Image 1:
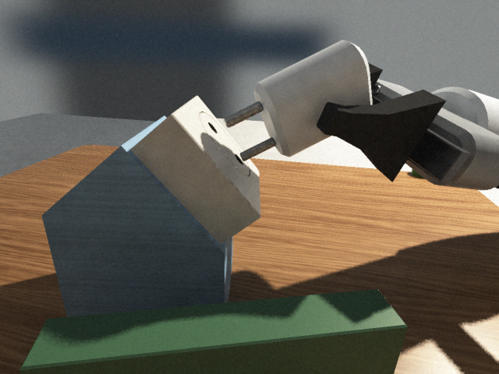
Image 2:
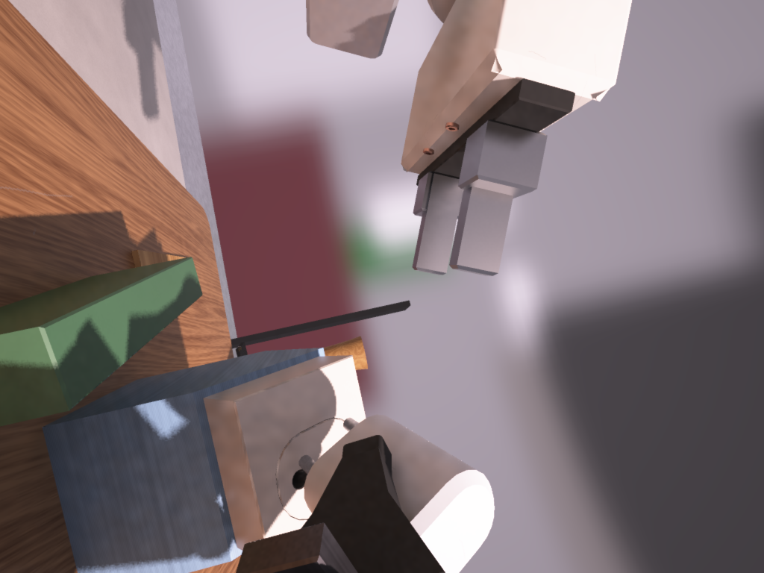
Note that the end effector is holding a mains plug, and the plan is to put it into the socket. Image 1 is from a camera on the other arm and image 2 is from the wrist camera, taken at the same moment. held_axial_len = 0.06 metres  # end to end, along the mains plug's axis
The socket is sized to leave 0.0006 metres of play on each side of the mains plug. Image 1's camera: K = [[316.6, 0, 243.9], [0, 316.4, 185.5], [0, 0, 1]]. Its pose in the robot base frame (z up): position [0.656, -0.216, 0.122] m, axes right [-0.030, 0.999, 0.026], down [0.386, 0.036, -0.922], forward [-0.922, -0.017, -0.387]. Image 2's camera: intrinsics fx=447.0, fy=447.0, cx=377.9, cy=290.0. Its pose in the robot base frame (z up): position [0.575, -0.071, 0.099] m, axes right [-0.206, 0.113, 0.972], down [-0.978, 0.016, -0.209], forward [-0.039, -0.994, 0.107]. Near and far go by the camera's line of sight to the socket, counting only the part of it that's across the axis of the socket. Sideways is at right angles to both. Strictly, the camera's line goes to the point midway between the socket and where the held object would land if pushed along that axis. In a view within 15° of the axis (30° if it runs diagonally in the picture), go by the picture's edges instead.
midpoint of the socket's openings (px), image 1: (226, 143)
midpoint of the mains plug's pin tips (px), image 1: (233, 141)
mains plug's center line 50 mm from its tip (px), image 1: (336, 89)
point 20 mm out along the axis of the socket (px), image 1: (260, 117)
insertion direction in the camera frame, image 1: [-0.78, 0.56, 0.26]
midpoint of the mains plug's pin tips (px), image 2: (326, 441)
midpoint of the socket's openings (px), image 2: (321, 466)
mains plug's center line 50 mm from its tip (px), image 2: (420, 520)
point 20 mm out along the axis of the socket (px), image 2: (360, 476)
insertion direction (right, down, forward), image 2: [-0.71, 0.12, 0.69]
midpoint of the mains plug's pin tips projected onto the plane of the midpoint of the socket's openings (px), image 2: (316, 439)
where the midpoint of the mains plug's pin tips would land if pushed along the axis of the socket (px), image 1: (223, 149)
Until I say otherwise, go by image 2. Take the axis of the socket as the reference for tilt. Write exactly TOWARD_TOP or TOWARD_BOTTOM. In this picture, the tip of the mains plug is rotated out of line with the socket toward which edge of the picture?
TOWARD_TOP
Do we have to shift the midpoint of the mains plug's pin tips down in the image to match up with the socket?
yes
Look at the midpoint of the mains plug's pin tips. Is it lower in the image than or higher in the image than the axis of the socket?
higher
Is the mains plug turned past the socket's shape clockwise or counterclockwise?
counterclockwise
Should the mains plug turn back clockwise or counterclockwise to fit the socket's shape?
clockwise
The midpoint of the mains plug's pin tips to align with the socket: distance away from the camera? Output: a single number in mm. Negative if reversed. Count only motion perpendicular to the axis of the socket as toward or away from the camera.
5.0
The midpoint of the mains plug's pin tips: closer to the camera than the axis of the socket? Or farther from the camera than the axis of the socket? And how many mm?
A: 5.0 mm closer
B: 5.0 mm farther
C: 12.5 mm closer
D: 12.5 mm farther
A
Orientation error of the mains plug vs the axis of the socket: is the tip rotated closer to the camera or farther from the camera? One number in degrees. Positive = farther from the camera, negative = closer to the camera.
4.9
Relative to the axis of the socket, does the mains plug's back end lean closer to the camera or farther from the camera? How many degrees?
closer, 4.9 deg
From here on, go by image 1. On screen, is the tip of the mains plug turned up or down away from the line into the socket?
up
